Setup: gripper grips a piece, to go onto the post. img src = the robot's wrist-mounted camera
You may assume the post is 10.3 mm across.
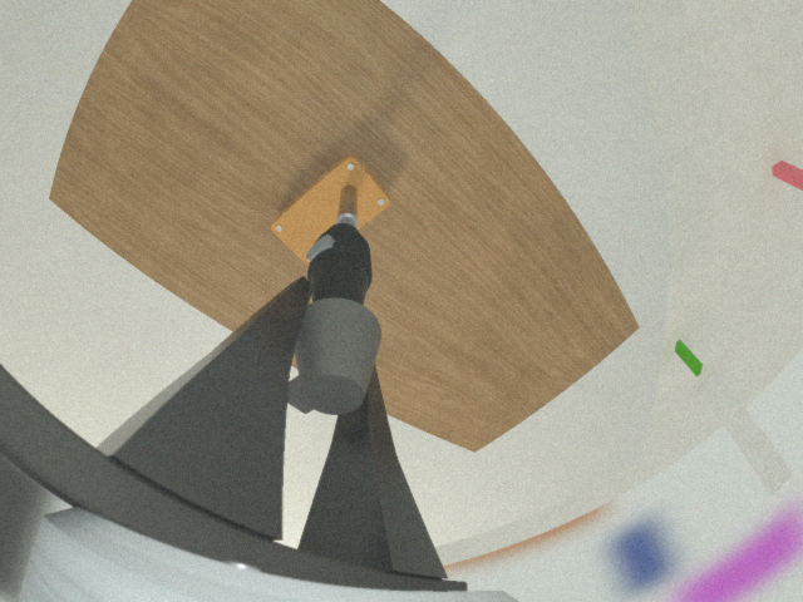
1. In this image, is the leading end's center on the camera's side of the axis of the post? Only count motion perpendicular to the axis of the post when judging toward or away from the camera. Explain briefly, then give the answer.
Leading end at (342, 240), post at (346, 224)
Gap along the axis ≈ 22.5 mm
Pushed straight on, it lands at (344, 221)
Its miss has a component of 2.3 px towards the camera
Scale that way ≈ 1.97 px/mm
Offset = 2.3 / 1.97 = 1.2 mm
Answer: yes
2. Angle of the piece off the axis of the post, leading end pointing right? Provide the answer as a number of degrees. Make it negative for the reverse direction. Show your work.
Leading end at (342, 240)
50 mm back along its center line: (337, 309)
If it were straight, that would be at (337, 309)
The difference has a component of 0.0 px left
At about 3.47 px/mm, that's 0.0 / 3.47 = 0.0 mm
Its tail end leans asin(0.0 / 50) = 0° that way
Answer: 0
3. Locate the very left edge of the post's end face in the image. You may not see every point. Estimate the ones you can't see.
(338, 223)
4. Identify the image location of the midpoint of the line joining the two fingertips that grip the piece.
(334, 317)
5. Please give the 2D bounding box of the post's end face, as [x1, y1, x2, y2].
[338, 216, 354, 231]
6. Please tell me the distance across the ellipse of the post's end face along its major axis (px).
16 px
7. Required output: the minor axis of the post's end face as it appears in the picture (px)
15 px
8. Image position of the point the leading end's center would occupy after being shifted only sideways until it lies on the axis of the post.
(345, 243)
